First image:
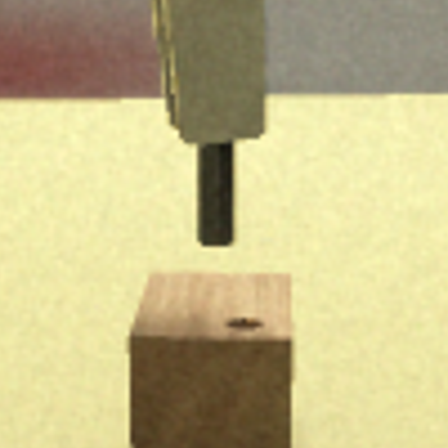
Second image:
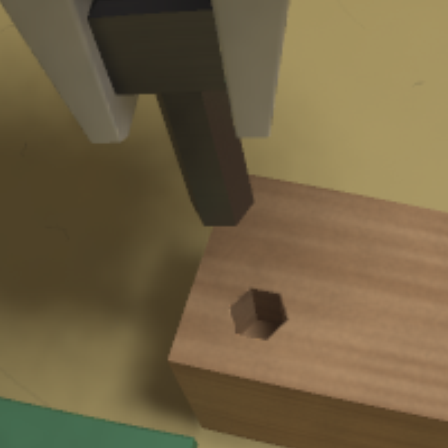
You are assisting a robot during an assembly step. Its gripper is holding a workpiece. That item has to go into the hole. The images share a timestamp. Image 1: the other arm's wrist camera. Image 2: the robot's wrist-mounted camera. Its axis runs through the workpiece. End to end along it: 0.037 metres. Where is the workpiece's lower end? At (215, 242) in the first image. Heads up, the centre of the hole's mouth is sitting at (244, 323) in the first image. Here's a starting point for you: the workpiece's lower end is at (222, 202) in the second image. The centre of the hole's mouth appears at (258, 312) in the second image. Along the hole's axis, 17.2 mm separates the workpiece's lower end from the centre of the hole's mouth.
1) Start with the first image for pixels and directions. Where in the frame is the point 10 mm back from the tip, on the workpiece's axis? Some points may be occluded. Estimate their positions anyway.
(216, 189)

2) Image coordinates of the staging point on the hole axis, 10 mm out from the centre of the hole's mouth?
(244, 273)

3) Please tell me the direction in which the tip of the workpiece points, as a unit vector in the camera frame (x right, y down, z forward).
[-0.04, 0.92, 0.40]

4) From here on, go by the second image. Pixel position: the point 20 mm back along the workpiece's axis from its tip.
(192, 92)

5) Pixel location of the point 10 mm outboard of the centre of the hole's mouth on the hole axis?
(251, 277)

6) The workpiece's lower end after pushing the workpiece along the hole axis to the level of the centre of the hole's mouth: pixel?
(237, 271)

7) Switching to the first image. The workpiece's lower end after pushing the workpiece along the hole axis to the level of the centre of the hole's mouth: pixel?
(215, 329)

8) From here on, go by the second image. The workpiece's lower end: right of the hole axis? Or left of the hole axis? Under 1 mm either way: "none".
Left

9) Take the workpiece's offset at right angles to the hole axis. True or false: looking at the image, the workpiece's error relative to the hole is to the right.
False

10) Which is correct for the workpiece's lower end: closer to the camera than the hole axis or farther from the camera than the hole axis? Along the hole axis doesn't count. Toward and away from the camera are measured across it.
Farther

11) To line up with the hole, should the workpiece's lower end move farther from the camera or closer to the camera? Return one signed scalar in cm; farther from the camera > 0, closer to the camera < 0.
-0.7

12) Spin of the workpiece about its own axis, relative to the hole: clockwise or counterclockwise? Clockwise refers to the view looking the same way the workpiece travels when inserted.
Counterclockwise

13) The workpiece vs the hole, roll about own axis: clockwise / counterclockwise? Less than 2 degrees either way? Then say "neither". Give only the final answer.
Counterclockwise

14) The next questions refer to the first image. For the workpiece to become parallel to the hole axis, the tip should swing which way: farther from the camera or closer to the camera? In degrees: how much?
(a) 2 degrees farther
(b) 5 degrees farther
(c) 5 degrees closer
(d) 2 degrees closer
d

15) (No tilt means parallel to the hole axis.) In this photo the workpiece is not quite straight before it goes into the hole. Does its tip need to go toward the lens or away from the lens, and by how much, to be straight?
Toward the lens, 2°

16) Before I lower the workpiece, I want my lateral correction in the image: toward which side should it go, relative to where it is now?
The right.

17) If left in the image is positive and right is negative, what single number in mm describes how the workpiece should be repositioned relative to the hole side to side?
-6 mm
